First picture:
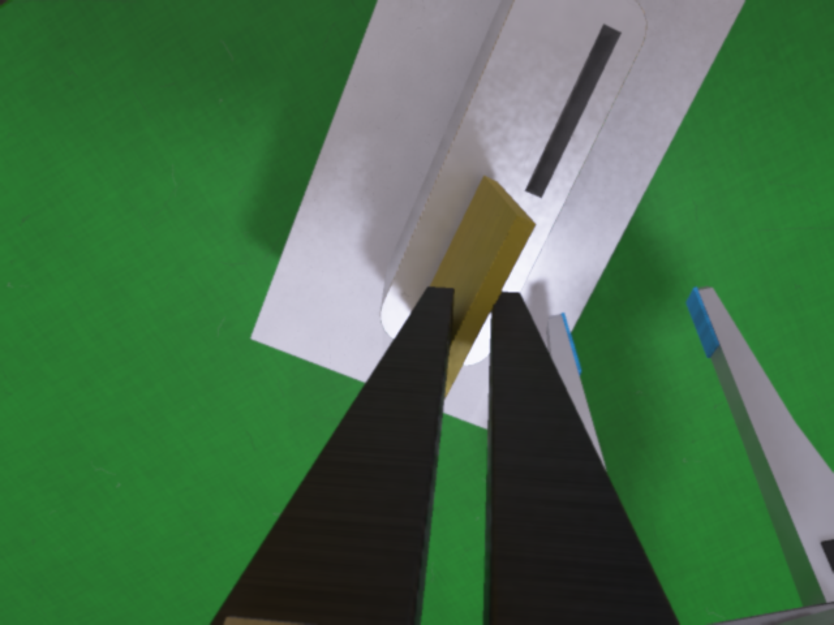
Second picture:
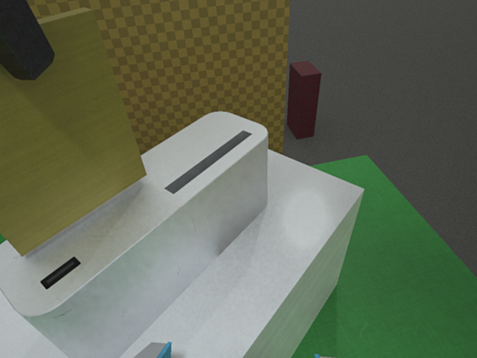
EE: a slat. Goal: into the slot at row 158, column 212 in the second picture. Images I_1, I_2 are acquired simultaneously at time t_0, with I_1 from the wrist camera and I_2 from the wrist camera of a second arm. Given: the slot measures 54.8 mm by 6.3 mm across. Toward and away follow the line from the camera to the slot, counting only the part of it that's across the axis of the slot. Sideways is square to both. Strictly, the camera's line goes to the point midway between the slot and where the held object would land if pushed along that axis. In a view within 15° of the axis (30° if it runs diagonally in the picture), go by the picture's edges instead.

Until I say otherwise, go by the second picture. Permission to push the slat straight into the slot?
Not yet. Shift the slat 55.6 mm right and 12.2 mm away from the camera. Then push it straight in.

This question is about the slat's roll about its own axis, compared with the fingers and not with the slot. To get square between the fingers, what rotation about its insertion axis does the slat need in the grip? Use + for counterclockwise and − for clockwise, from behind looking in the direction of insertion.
23°

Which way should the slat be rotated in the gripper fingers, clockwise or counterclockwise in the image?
Counterclockwise
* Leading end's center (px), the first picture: (454, 252)
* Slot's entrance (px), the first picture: (571, 114)
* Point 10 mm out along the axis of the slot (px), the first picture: (578, 115)
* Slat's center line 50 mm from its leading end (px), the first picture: (468, 300)
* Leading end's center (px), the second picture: (88, 208)
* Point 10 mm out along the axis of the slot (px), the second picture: (209, 141)
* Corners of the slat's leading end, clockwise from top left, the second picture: (16, 249), (140, 170), (147, 175), (22, 257)
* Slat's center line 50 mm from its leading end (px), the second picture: (24, 92)
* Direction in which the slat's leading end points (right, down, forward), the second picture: [0.04, 0.73, 0.68]
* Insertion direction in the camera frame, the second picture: [0.06, 0.74, 0.67]
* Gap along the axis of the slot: 2.9 mm
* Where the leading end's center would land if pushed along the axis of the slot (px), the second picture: (91, 213)
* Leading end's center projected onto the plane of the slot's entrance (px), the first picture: (453, 250)

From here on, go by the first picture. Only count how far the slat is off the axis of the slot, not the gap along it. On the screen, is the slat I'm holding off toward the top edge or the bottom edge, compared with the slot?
bottom

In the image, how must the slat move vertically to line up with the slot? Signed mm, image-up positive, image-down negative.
+43.7 mm
